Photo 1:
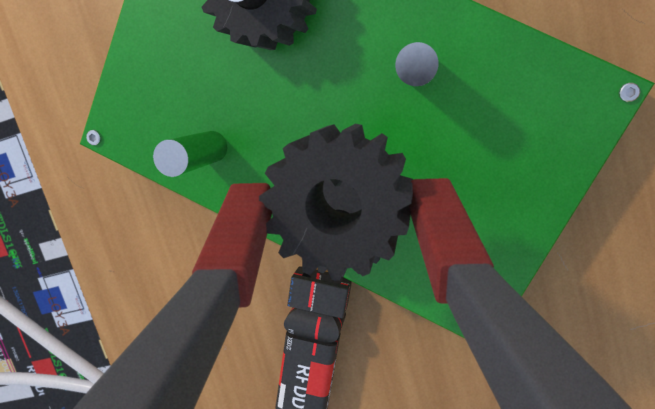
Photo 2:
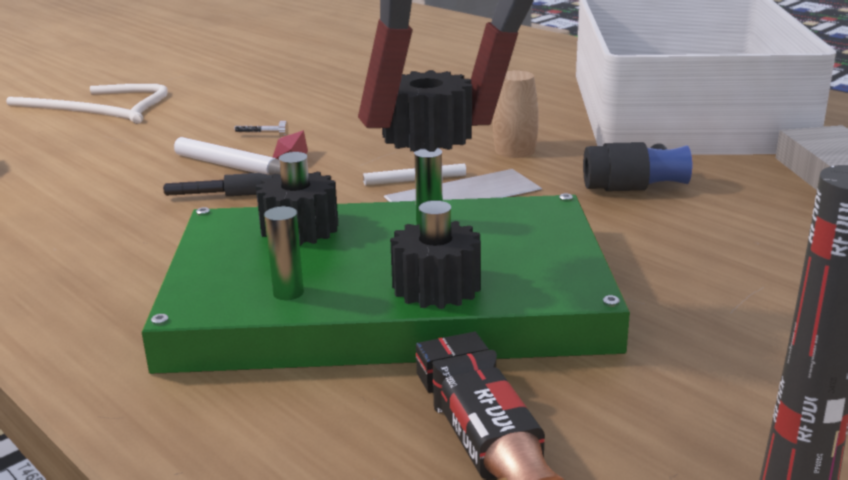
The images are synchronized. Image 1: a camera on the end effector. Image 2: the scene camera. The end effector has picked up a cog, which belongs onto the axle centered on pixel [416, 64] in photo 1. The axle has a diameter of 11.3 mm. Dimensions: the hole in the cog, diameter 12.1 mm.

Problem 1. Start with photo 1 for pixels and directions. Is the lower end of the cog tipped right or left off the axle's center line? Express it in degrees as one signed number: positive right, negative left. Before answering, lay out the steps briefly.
Lower end at (346, 189)
10 mm back along its center line: (340, 197)
If it were straight, that would be at (340, 197)
The difference has a component of 0.0 px left
At about 4.31 px/mm, that's 0.0 / 4.31 = 0.0 mm
Its rear end leans asin(0.0 / 10) = 0° that way
=> 0
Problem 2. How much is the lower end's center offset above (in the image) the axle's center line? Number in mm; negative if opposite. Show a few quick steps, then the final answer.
Lower end at (346, 189), axle at (416, 64)
Gap along the axis ≈ 19.4 mm
Pushed straight on, it lands at (357, 176)
Its miss has a component of 112.7 px down in the image
Scale that way ≈ 3.68 px/mm
Offset = 112.7 / 3.68 = 30.6 mm
=> -30.6
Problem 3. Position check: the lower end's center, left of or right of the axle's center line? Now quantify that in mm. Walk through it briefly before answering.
Lower end at (346, 189), axle at (416, 64)
Gap along the axis ≈ 19.4 mm
Pushed straight on, it lands at (357, 176)
Its miss has a component of 56.9 px left
Scale that way ≈ 3.66 px/mm
Offset = 56.9 / 3.66 = 15.5 mm
=> Left, 15.5 mm
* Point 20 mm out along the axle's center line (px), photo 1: (415, 60)
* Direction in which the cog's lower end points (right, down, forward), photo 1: [0.18, -0.22, 0.96]
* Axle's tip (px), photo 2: (428, 152)
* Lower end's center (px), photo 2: (427, 136)
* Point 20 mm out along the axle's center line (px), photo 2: (427, 104)
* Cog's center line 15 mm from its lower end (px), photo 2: (426, 96)
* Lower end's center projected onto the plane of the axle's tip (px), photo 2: (428, 185)
